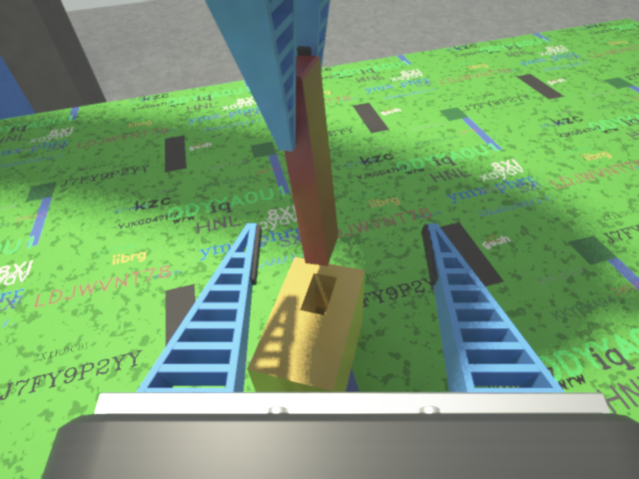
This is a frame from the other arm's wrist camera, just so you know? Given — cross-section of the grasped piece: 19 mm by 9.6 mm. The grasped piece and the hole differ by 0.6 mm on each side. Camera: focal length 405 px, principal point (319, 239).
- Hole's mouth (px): (319, 293)
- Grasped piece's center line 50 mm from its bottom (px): (307, 143)
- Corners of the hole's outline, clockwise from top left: (313, 272), (337, 277), (325, 315), (299, 310)
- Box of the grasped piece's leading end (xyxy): [308, 236, 336, 266]
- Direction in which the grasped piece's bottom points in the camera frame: [0.11, 0.75, 0.66]
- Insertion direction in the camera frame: [0.05, 0.69, 0.72]
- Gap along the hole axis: 11.8 mm
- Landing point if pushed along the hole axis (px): (323, 268)
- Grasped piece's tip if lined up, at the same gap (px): (317, 275)

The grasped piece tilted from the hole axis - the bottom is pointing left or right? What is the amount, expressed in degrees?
Right, 3 degrees

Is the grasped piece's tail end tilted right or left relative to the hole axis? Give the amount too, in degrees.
Left, 3 degrees

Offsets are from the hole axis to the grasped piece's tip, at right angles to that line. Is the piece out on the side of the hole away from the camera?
Yes

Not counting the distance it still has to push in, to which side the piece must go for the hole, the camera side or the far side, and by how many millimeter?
To the camera side, 13.3 mm.

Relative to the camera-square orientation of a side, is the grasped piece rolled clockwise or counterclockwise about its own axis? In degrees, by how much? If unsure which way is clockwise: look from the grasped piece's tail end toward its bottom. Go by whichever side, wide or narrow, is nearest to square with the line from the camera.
Clockwise, 20 degrees

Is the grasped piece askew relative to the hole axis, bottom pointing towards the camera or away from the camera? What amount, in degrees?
Towards, 5 degrees
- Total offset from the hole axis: 13.6 mm
